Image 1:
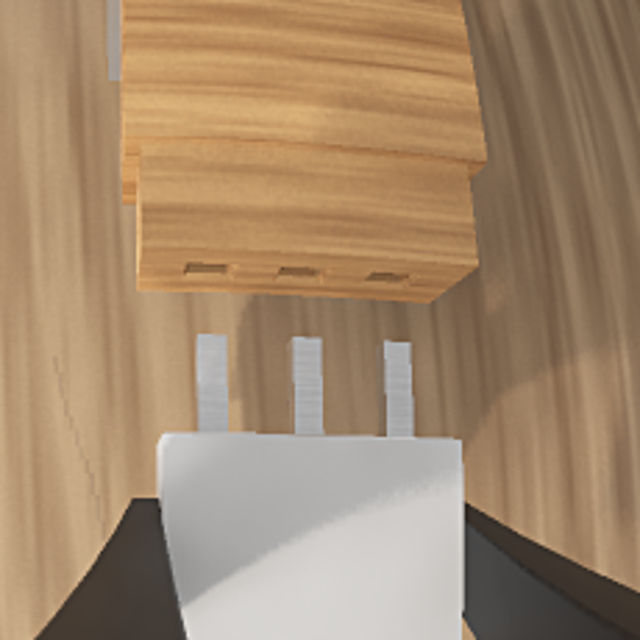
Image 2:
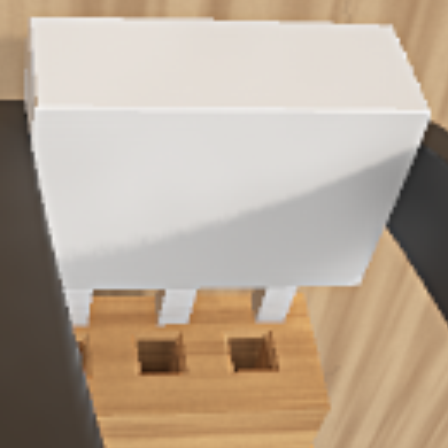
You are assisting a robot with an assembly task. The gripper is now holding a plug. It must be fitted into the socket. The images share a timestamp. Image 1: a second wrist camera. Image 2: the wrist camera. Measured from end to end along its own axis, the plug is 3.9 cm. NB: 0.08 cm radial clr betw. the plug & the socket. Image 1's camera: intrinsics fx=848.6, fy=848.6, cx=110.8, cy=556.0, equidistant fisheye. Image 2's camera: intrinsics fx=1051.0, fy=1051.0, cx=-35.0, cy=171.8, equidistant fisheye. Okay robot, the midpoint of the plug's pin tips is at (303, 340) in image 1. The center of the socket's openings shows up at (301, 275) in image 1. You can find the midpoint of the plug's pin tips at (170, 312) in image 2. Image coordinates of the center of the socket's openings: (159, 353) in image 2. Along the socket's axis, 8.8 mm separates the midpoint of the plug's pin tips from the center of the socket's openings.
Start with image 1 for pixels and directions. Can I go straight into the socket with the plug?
Yes. It's lined up and straight, so slide it straight in.
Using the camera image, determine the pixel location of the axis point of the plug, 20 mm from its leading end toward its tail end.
(307, 497)
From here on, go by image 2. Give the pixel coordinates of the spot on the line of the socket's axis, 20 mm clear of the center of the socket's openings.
(184, 252)
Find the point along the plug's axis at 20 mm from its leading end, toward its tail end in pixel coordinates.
(198, 199)
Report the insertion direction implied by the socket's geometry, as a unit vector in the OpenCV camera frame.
[0.00, 0.69, 0.72]
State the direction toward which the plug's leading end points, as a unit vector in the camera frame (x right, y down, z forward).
[0.00, 0.69, 0.72]
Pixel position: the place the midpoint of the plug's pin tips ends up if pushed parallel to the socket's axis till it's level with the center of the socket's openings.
(159, 353)
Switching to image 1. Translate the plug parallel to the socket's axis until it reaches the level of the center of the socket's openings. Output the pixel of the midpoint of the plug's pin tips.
(301, 275)
